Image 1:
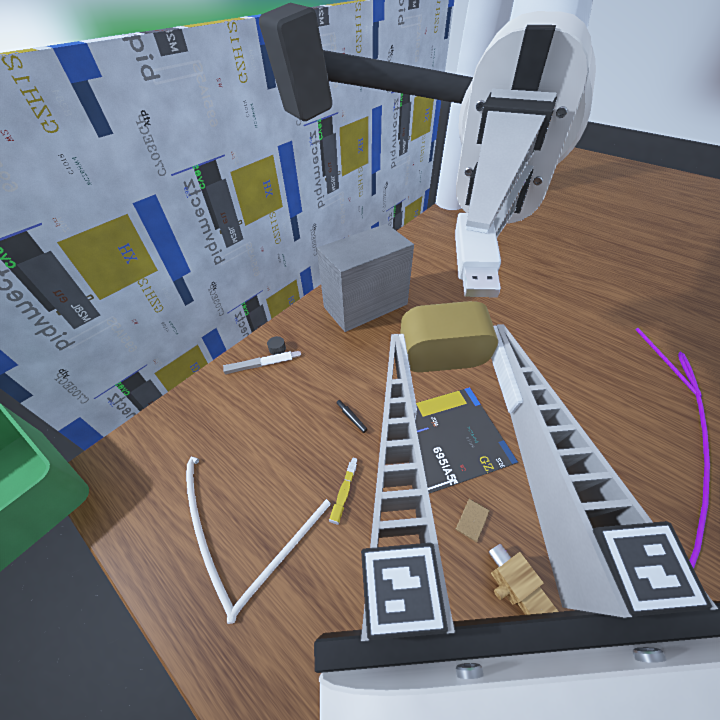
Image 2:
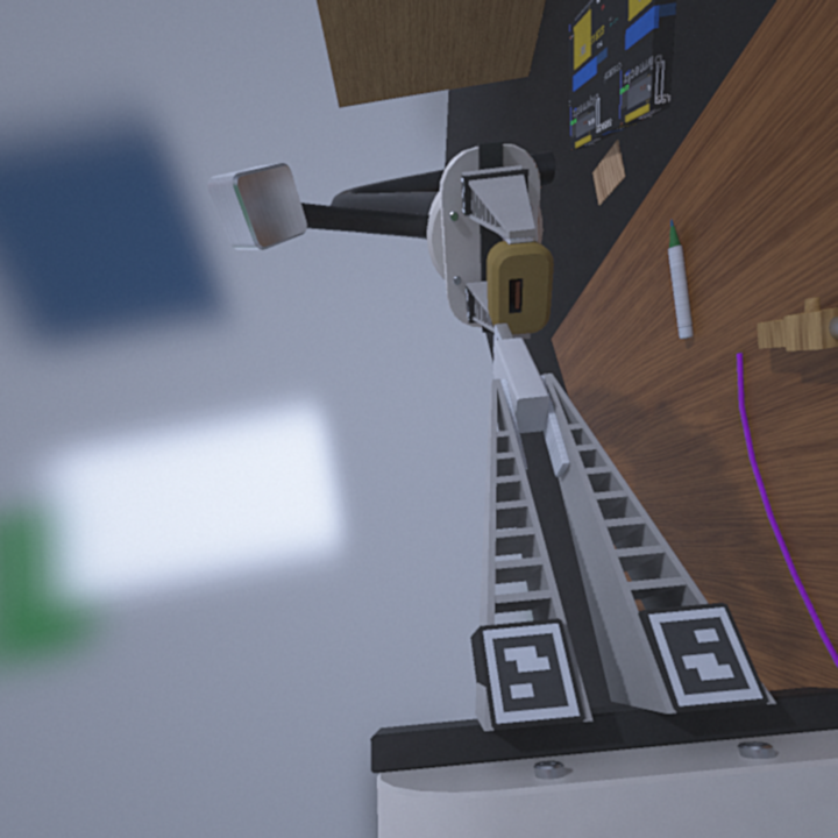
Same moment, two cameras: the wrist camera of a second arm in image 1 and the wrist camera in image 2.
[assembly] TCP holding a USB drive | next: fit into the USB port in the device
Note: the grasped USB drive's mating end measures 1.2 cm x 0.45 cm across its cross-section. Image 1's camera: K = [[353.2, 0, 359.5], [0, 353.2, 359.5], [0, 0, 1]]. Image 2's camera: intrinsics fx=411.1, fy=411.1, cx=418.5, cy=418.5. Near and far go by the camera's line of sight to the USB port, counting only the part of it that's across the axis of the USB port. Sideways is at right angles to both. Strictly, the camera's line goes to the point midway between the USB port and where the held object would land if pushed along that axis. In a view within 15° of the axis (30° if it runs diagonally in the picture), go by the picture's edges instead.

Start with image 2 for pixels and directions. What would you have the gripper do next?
Swing the USB drive's back end 11° closer to the camera, pivoting on its leading end. Shift the USB drive 11 mm right and 10 mm closer to the camera. Then guide it straight in.
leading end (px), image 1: (482, 293)
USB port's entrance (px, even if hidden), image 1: (443, 314)
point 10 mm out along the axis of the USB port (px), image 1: (438, 294)
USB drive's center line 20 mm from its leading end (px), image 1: (477, 257)
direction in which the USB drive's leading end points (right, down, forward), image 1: [-0.11, 0.81, -0.58]
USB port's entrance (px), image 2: (515, 296)
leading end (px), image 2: (500, 337)
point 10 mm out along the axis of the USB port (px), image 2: (520, 304)
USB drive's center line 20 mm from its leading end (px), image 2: (512, 368)
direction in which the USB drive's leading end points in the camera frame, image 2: [-0.06, -0.67, 0.74]
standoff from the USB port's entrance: 3 mm
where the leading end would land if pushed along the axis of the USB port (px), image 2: (498, 334)
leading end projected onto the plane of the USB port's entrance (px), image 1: (484, 300)
